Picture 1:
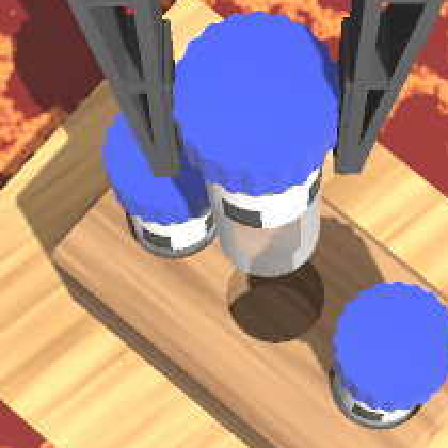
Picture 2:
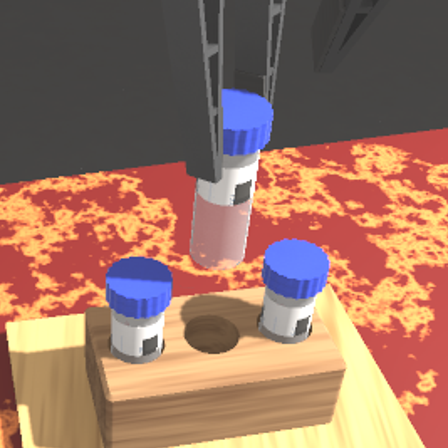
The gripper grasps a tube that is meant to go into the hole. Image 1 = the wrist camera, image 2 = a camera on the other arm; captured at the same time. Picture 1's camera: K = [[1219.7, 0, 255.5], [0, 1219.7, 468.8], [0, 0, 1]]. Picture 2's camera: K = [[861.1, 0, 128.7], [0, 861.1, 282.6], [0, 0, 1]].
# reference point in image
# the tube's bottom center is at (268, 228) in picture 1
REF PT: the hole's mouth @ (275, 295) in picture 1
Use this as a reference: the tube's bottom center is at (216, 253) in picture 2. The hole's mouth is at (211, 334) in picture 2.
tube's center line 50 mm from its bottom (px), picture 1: (258, 115)
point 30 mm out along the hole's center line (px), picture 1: (278, 249)
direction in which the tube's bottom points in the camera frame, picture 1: [0.04, 0.13, 0.99]
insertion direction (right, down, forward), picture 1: [0.00, 0.15, 0.99]
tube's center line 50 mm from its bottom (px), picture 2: (231, 131)
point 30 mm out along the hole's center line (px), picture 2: (218, 272)
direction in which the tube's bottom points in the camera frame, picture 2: [-0.02, 0.73, 0.69]
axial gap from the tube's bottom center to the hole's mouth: 39.7 mm
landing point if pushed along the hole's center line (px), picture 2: (207, 336)
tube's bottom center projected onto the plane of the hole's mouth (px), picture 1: (266, 292)
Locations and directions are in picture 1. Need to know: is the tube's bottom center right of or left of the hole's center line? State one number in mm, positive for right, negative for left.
-2.0
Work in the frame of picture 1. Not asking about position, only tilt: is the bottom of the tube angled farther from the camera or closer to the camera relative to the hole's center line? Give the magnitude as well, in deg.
farther, 2 degrees
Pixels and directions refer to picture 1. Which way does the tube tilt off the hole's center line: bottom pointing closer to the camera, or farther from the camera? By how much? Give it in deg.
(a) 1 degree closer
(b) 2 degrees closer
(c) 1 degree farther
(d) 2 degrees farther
d
